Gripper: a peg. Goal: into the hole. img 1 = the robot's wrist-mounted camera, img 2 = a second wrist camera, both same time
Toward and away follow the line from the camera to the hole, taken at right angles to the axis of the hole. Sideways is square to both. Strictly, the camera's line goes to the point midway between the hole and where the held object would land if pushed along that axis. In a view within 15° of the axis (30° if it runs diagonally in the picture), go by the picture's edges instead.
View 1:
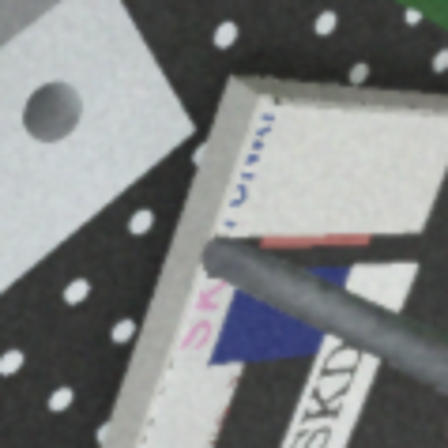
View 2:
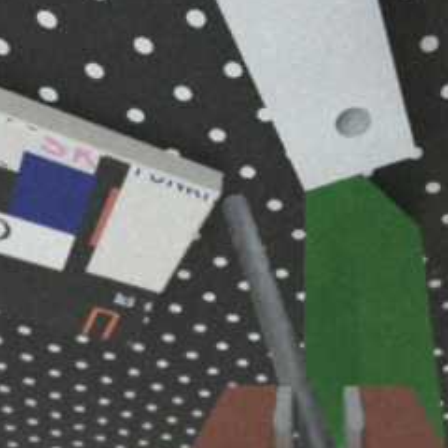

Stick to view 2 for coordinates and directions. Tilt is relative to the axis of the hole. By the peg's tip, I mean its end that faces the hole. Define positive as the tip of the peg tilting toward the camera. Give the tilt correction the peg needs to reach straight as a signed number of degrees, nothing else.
-2
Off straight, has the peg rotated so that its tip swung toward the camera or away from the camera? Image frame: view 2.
Toward the camera
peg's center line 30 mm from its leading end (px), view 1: [381, 332]
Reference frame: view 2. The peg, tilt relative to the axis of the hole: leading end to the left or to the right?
left
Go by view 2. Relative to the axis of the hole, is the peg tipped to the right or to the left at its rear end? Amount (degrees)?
right, 10°
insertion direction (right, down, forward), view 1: [-0.59, -0.33, 0.74]
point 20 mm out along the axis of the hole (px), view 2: [372, 198]
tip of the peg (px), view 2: [234, 204]
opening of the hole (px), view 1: [53, 112]
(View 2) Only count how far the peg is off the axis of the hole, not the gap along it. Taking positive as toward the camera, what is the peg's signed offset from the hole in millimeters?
-11.6 mm
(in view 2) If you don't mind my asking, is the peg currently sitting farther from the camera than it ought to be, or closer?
farther
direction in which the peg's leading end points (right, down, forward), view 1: [-0.58, -0.16, 0.80]
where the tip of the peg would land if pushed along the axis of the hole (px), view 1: [200, 240]
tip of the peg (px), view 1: [219, 255]
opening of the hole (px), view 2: [353, 122]
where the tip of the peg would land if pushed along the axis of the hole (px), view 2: [233, 189]
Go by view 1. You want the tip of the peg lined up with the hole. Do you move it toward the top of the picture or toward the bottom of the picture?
up
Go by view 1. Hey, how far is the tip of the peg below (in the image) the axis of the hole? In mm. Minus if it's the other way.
1.6
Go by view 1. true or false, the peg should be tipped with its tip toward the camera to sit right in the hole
true
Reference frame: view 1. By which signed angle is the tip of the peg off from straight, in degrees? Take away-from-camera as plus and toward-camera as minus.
+8°
